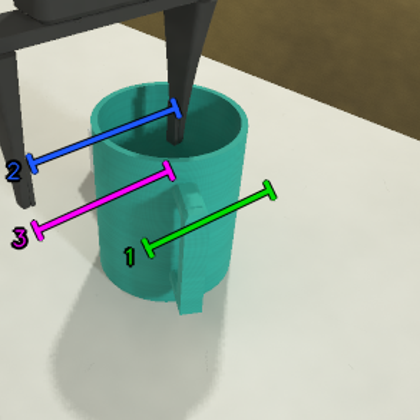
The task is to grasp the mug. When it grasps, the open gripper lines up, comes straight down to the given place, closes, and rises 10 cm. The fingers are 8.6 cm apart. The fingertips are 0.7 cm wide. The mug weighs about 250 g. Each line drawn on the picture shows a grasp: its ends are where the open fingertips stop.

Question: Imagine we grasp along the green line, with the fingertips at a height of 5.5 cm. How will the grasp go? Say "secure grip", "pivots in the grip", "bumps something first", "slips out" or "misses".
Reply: secure grip
